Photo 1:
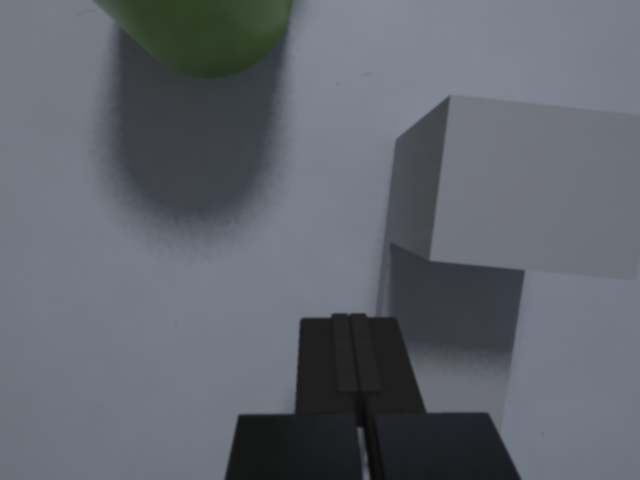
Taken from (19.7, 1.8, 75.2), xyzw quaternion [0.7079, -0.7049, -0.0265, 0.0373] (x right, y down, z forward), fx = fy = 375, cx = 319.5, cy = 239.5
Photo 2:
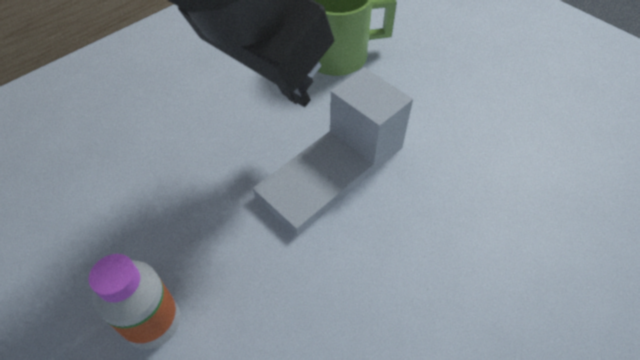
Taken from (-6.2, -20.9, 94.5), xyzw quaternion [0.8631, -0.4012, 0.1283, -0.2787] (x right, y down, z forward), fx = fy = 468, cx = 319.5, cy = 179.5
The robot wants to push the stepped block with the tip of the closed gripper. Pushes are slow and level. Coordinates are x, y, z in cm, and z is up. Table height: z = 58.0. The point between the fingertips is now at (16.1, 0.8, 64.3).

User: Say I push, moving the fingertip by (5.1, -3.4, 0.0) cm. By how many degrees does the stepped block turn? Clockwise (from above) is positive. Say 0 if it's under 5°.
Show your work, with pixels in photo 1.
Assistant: The push goes from (348, 330) to (468, 155).
In photo 1, it goes mostly up.
The center of mass is at (470, 252). Projected to the push's height, it's at (522, 268).
The push's line passes left of the center of mass.
Pushing up, left of the center of mass, turns it clockwise.
Answer: 29

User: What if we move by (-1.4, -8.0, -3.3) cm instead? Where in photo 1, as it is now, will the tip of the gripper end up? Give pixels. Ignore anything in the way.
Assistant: (545, 336)

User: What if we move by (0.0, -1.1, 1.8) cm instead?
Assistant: (399, 354)

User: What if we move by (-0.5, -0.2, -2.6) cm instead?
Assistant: (348, 319)
